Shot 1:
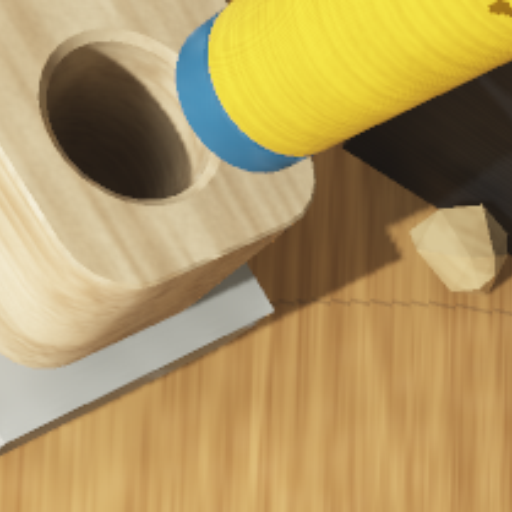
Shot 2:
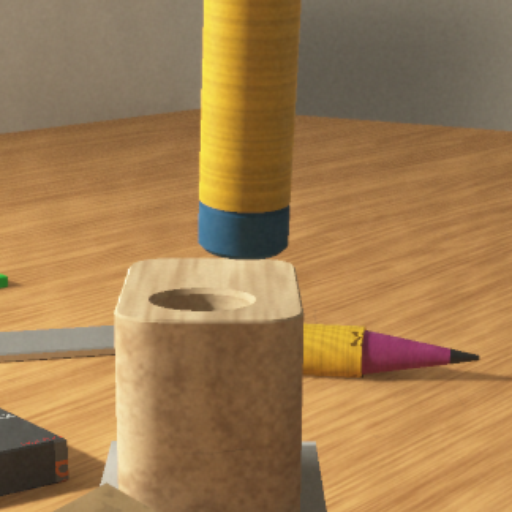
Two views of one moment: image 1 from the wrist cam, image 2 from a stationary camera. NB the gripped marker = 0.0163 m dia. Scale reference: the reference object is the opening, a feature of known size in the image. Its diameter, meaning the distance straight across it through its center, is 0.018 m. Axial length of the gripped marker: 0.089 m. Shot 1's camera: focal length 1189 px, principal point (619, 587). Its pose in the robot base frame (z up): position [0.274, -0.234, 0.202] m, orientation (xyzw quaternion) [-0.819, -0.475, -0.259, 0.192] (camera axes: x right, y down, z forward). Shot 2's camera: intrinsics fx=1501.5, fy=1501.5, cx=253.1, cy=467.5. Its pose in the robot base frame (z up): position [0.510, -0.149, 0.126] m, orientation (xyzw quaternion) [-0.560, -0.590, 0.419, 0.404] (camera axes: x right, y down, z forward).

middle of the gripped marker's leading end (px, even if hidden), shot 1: (244, 99)
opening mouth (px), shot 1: (134, 117)
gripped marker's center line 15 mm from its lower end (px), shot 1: (311, 59)
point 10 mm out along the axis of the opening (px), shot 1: (161, 81)
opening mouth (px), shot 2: (202, 299)
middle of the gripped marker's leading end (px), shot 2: (242, 247)
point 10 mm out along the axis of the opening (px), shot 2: (201, 245)
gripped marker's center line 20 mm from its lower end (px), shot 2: (247, 137)
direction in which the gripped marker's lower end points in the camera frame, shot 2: [-0.04, 0.89, 0.45]
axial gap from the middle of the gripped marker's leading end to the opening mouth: 10.5 mm
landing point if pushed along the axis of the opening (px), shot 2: (242, 304)
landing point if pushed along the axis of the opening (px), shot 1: (212, 134)
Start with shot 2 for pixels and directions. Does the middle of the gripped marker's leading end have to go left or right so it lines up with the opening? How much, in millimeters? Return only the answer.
7.4 mm left
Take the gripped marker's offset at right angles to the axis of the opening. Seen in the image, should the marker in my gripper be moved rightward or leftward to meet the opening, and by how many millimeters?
Leftward, 7.4 mm
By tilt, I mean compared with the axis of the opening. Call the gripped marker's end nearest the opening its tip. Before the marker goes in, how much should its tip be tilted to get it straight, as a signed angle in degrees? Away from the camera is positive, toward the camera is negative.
-7.7°
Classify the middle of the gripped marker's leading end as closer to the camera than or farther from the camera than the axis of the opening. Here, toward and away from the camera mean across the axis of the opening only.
closer
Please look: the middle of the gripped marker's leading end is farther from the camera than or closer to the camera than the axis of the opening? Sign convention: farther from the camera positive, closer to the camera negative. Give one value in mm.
-4.6
